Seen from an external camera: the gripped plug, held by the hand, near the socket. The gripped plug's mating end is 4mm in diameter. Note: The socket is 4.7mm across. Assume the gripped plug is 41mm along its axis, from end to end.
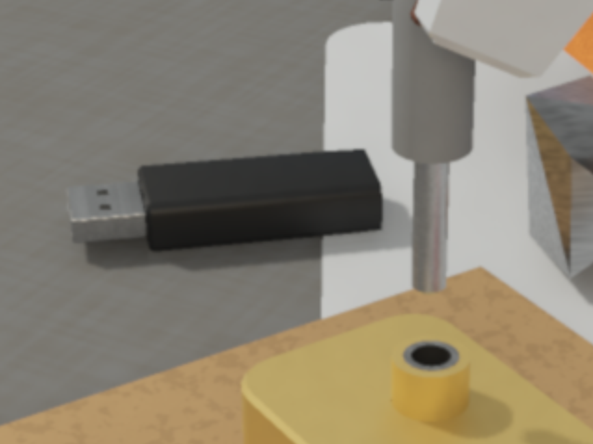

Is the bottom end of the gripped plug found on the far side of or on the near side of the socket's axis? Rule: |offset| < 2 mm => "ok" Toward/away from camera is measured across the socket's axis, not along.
ok
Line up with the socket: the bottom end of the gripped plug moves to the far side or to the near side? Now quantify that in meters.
0.0007 m to the near side
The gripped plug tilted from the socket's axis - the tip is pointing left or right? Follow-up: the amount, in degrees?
0 degrees
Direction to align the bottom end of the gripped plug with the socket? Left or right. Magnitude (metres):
0.0005 m right
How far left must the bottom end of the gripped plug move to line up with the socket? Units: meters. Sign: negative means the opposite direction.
-0.0005
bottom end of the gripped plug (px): [428, 288]
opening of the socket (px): [431, 355]
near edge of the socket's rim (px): [430, 366]
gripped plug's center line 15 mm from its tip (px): [431, 170]
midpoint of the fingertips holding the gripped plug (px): [447, 23]
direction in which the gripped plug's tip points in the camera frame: [-0.04, 0.86, 0.51]
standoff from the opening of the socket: 0.0087 m
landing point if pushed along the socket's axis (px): [427, 352]
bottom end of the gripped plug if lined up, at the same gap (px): [432, 291]
